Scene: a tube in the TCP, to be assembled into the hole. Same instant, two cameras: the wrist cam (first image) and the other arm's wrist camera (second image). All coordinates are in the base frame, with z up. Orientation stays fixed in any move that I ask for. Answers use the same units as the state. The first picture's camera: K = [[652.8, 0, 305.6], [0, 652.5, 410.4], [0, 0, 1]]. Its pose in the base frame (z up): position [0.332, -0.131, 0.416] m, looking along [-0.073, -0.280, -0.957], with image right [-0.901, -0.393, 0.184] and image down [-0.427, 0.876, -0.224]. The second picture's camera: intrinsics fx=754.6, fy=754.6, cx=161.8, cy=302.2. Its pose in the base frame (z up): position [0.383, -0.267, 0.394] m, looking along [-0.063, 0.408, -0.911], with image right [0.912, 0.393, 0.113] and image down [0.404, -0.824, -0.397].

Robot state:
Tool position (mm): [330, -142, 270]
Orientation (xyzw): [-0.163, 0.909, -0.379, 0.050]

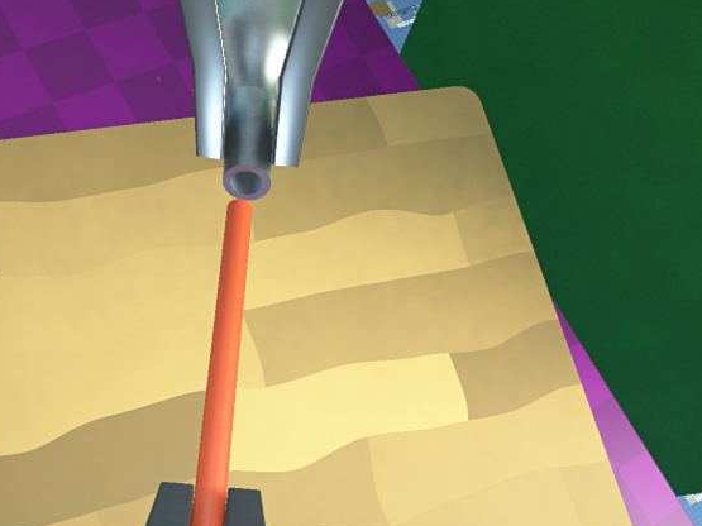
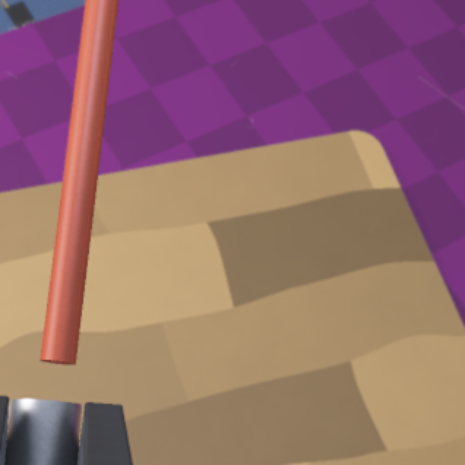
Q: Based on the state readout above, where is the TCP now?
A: [330, -142, 270]
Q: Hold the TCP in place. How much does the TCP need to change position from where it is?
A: [0, 0, 0]
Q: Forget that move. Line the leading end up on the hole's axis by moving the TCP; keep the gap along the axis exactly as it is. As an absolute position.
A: [329, -143, 272]
